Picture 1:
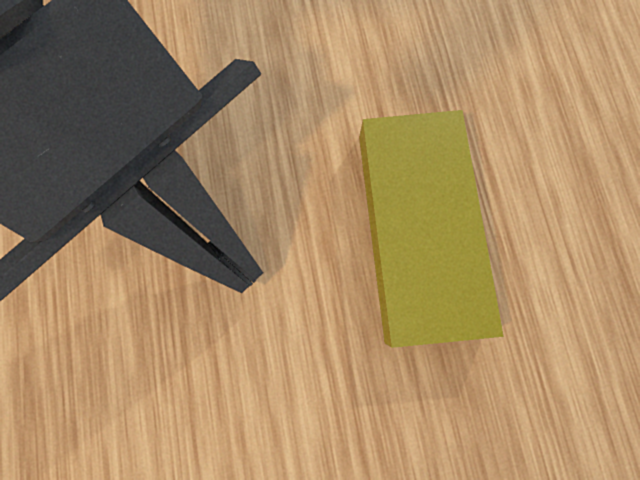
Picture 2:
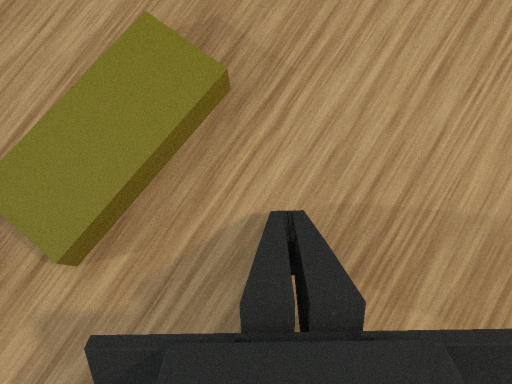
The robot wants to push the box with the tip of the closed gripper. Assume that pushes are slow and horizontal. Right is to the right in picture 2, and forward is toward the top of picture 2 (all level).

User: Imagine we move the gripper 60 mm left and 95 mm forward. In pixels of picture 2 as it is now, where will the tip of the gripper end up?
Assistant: (165, 41)

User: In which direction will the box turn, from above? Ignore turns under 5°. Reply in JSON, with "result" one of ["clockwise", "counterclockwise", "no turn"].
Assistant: {"result": "counterclockwise"}
